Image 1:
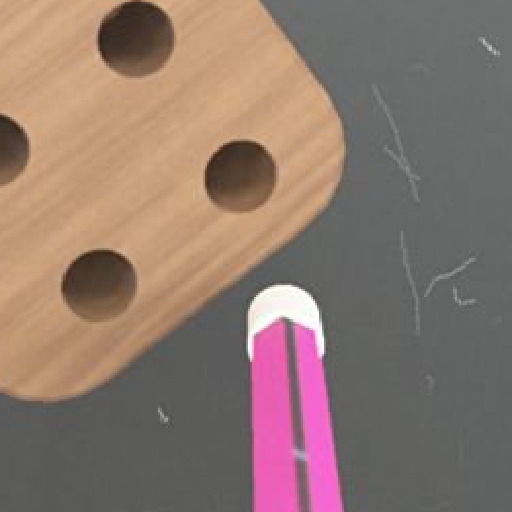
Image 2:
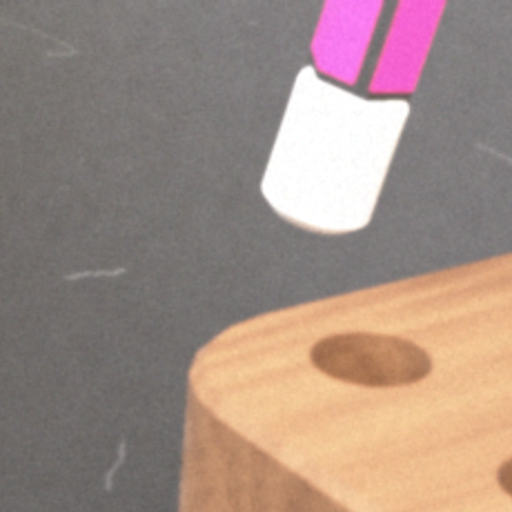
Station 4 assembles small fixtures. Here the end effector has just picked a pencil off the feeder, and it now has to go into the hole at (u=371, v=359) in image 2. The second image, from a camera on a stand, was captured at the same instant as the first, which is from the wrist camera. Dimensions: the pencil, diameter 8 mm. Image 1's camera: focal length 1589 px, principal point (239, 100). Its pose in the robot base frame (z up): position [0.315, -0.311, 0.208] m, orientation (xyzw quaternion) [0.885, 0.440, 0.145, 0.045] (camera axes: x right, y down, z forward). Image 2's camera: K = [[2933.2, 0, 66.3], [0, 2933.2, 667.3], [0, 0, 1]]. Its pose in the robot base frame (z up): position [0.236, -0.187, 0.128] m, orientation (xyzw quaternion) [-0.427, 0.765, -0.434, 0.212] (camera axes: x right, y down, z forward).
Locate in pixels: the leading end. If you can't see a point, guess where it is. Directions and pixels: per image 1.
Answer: (283, 316)
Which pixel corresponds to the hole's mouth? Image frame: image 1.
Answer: (240, 176)
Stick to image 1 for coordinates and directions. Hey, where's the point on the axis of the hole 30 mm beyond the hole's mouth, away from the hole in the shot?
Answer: (310, 257)
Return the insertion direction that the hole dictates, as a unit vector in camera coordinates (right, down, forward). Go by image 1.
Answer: [-0.22, -0.21, 0.95]
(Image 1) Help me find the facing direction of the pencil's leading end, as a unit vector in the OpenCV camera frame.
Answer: [0.00, -0.20, 0.98]
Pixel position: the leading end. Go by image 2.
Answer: (311, 213)
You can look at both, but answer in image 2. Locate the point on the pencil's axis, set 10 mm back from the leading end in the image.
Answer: (355, 88)
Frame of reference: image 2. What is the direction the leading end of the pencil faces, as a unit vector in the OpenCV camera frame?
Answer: [-0.26, 0.80, 0.53]
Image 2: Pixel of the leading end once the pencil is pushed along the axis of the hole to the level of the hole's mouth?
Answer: (307, 262)
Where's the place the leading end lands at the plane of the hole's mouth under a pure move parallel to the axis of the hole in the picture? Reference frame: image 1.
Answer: (275, 305)
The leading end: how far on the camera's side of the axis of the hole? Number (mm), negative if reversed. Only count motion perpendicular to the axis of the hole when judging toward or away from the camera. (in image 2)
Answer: -15
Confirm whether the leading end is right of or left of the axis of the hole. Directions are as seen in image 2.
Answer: left
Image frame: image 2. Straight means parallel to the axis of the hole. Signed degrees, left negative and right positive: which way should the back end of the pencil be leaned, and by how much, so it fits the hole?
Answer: -13°
